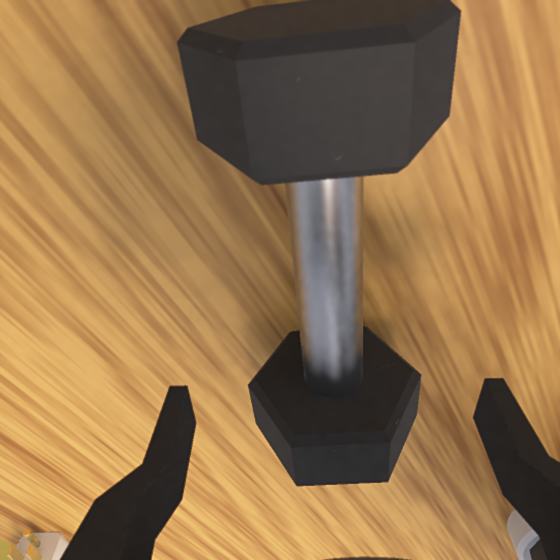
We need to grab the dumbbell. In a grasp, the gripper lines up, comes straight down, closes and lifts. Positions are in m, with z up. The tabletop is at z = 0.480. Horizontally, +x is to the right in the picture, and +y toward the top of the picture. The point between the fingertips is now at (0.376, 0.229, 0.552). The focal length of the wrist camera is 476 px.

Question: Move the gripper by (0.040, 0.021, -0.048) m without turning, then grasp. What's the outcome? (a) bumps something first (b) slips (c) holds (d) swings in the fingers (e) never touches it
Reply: a

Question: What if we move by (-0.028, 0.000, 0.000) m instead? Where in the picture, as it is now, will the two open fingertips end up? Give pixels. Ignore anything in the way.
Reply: (102, 404) and (385, 398)

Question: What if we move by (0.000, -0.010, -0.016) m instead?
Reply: (202, 388) and (455, 382)
